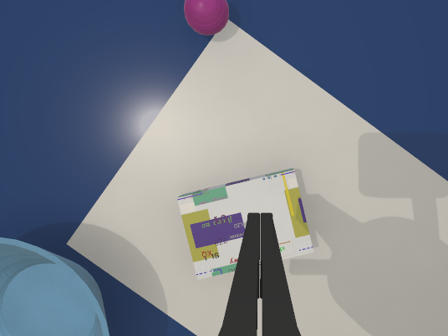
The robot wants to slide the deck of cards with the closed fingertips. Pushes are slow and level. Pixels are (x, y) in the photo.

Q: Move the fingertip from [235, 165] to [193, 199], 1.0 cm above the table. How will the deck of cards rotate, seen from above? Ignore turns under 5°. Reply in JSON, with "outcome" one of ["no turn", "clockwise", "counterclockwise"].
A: {"outcome": "counterclockwise"}
